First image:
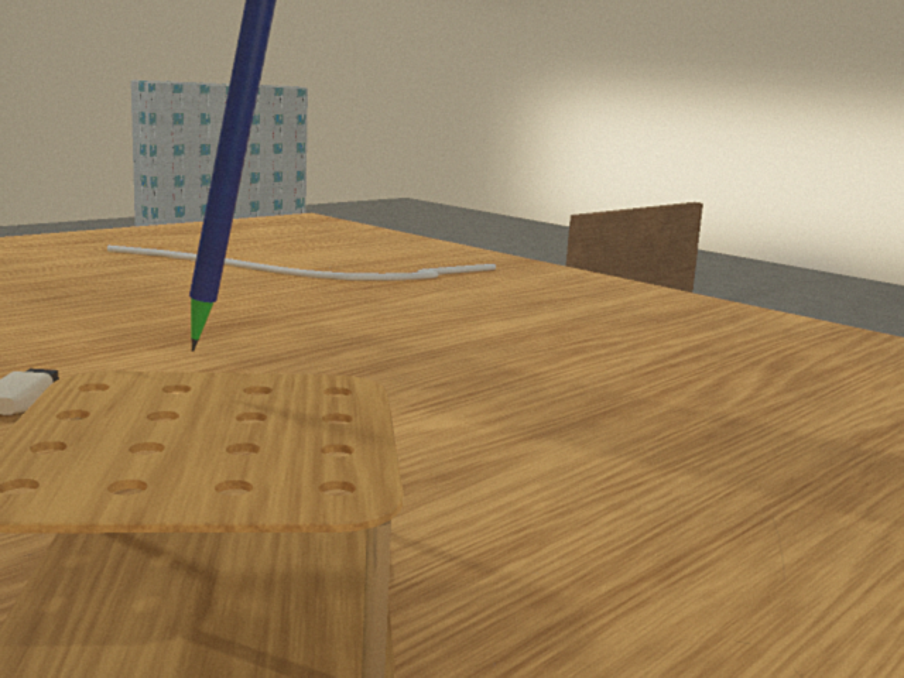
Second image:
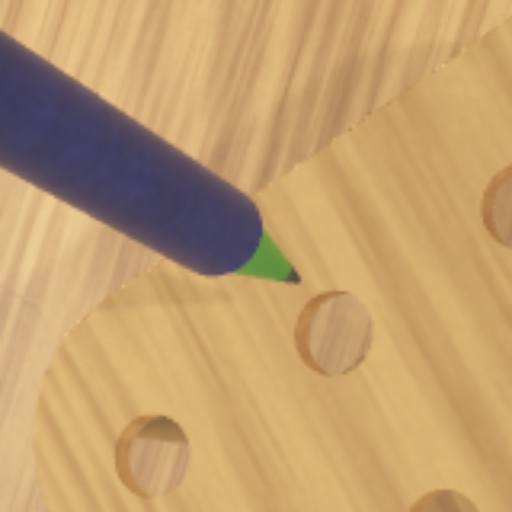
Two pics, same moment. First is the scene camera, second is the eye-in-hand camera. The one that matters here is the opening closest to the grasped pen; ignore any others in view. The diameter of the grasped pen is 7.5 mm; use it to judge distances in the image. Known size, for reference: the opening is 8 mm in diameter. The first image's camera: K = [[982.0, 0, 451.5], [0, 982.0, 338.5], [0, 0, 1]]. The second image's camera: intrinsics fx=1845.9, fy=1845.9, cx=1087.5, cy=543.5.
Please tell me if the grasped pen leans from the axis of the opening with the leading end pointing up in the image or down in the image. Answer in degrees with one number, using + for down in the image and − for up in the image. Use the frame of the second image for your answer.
+7

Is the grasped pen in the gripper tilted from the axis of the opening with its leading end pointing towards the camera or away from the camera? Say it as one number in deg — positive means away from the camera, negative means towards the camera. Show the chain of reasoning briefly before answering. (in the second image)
Leading end at [296, 279]
30 mm back along its center line: [116, 170]
If it were straight, that would be at [44, 208]
The difference has a component of 53.8 px towards the camera
At about 12.49 px/mm, that's 53.8 / 12.49 = 4.3 mm
Its back end leans asin(4.3 / 30) = 8° that way, so its leading end points away from the camera
So: +8

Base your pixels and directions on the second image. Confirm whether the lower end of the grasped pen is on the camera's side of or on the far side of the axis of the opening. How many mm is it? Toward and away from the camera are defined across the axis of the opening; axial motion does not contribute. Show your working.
The second image: leading end at [296, 279], opening at [333, 333]
The first image: leading end at [192, 351], opening at [176, 389]
Let g be the gap along the axis, d the offset away from the second image's camera, and s the offset downward in the second image
s ≈ -3.8 mm
In the second image it looks 3.9 mm out along the axis: 0.55 g + 0.84 d + 0.02 s = 3.9
In the first image it looks 10.1 mm out along the axis: 0.95 g + 0.26 d - 0.18 s = 10.1
Solving: g = 10.5 mm, d = -2.1 mm
So: Camera's side, 2.1 mm
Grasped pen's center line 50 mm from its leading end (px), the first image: [227, 170]
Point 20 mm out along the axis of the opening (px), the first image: [175, 317]
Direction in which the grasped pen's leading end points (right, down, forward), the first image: [-0.25, 0.94, 0.24]
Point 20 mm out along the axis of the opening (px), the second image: [193, 299]
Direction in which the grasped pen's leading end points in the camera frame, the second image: [0.00, 0.12, 0.99]
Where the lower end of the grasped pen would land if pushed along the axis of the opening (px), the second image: [364, 299]
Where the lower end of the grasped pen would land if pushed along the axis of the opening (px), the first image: [193, 388]
